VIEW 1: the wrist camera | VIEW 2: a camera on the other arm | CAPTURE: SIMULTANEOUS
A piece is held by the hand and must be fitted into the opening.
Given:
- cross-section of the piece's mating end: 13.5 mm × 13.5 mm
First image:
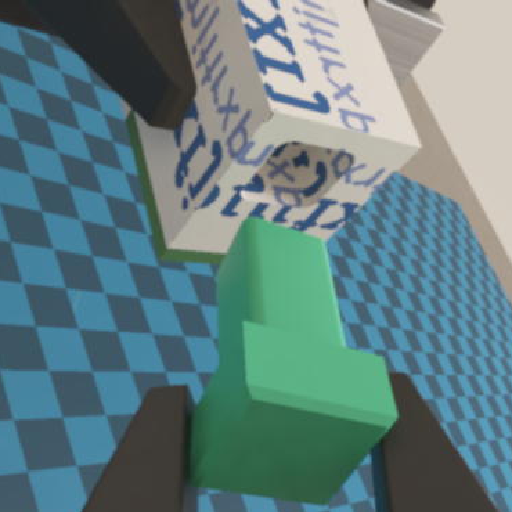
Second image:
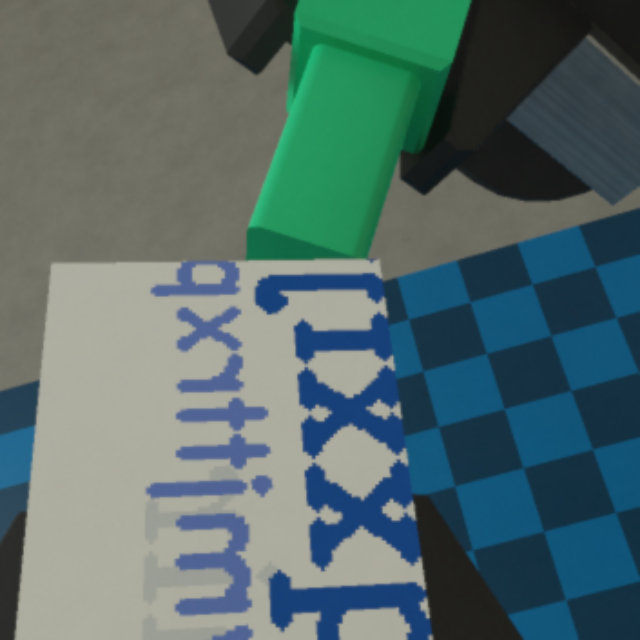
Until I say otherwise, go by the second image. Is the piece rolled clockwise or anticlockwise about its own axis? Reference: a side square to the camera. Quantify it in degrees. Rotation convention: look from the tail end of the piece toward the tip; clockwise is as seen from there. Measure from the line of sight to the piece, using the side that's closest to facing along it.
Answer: Clockwise, 4°
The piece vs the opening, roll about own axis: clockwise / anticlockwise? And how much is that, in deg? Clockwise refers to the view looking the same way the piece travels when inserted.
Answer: Anticlockwise, 4°
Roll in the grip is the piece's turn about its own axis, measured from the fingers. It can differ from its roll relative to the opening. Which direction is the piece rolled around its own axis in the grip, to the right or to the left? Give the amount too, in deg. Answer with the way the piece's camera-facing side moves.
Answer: Left, 26°
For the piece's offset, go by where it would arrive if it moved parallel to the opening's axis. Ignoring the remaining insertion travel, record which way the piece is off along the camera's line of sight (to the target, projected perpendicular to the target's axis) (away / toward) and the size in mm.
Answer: Away, 4.8 mm
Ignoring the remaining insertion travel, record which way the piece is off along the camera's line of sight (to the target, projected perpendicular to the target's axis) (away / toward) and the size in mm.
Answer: Away, 4.8 mm
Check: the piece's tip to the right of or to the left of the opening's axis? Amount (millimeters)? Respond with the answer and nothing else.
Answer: Right, 6.7 mm
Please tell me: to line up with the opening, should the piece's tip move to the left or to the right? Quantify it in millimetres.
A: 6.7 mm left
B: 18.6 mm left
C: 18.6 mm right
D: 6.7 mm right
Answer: A
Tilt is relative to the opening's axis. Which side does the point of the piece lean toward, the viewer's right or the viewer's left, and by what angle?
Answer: The viewer's left, 20°
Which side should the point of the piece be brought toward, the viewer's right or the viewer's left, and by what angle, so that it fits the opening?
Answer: The viewer's right, 20°
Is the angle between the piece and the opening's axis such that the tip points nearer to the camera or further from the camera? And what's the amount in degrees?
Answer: Further, 14°
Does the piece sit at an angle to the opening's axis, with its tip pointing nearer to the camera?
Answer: No
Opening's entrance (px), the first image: [298, 177]
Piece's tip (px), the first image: [270, 261]
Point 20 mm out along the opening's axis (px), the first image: [333, 283]
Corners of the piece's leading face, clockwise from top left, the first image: [245, 213], [329, 241], [292, 303], [212, 280]
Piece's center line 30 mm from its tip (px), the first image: [287, 411]
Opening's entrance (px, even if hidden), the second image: [245, 342]
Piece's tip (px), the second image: [302, 269]
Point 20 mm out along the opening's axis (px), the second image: [239, 202]
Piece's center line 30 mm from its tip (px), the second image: [371, 63]
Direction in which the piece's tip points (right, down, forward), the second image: [-0.27, 0.91, -0.31]
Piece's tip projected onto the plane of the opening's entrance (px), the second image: [310, 366]
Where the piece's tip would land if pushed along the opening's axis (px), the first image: [248, 187]
